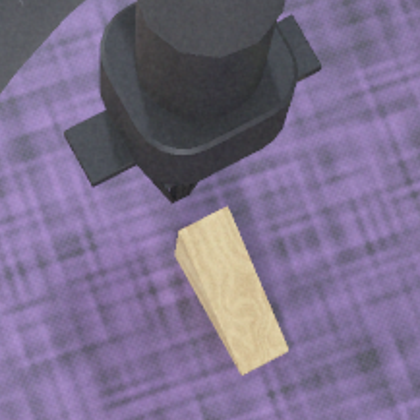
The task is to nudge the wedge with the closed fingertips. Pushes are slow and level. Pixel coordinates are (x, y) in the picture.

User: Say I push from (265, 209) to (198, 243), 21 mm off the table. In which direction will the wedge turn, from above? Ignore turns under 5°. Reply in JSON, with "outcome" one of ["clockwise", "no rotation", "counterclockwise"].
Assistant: {"outcome": "counterclockwise"}
